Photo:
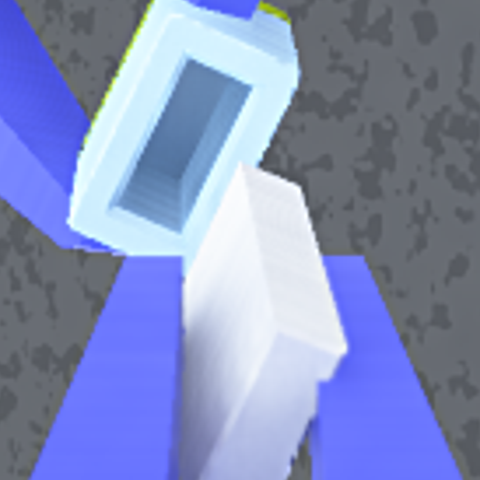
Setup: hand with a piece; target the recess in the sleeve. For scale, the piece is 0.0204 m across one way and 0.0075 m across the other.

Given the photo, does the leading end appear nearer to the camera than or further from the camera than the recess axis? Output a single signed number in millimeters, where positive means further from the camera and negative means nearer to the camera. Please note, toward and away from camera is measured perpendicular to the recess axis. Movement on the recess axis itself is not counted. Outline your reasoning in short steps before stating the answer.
Leading end at (233, 249), recess at (184, 150)
Gap along the axis ≈ 21.7 mm
Pushed straight in, it lands at (227, 173)
Its miss has a component of 25.6 px further from the camera
Scale that way ≈ 7.39 px/mm
Offset = 25.6 / 7.39 = 3.5 mm
Answer: 3.5

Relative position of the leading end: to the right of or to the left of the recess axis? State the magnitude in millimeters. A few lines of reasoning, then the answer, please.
Leading end at (233, 249), recess at (184, 150)
Gap along the axis ≈ 21.7 mm
Pushed straight in, it lands at (227, 173)
Its miss has a component of 41.4 px to the right
Scale that way ≈ 7.69 px/mm
Offset = 41.4 / 7.69 = 5.4 mm
Answer: right, 5.4 mm

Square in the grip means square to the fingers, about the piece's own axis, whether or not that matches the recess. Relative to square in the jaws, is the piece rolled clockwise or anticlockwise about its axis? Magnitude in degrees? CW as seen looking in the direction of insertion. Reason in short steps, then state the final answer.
Across its leading end, its midline runs from (208, 239) to (257, 259)
Square in the fingers, that would run from (205, 250) to (260, 248)
So it's rolled about 25° clockwise
Answer: clockwise, 25°

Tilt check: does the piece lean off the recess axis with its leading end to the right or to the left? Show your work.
Leading end at (233, 249)
30 mm back along its center line: (257, 390)
If it were straight, that would be at (244, 390)
The difference has a component of 13.4 px to the right
At about 10.28 px/mm, that's 13.4 / 10.28 = 1.3 mm
Its back end leans asin(1.3 / 30) = 2° that way, so its leading end points to the left
Answer: left

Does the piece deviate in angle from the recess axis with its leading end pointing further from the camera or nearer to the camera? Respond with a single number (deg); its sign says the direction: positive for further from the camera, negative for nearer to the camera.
0

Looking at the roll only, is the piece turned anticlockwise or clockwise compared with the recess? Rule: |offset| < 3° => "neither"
neither

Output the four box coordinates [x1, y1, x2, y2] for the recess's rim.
[115, 60, 253, 238]

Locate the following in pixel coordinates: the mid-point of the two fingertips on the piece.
(244, 293)

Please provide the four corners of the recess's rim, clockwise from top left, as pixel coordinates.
(188, 60), (253, 89), (180, 238), (115, 209)
